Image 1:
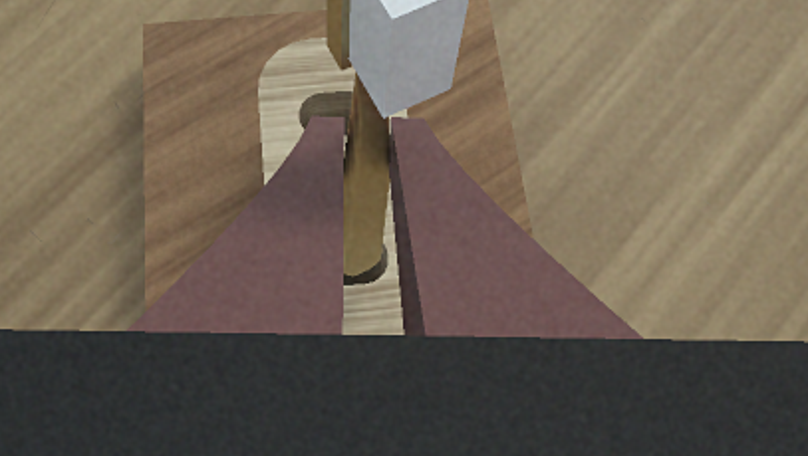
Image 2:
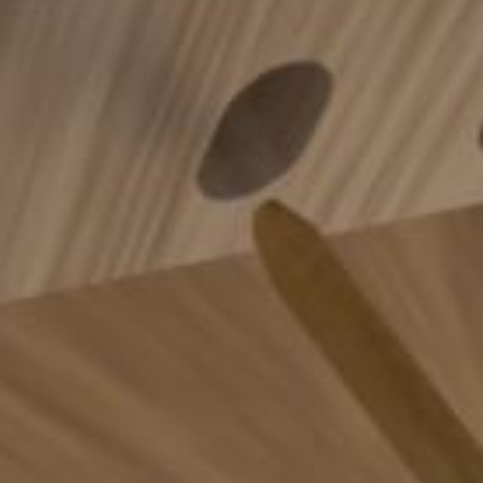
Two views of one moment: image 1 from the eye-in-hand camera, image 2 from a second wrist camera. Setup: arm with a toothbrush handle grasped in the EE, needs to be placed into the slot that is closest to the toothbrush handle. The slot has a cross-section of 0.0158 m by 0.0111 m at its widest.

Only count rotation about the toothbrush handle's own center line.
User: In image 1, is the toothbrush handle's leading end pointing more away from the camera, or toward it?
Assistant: away
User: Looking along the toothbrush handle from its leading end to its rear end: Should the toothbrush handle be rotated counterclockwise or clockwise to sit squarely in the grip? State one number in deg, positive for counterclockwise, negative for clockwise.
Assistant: 27
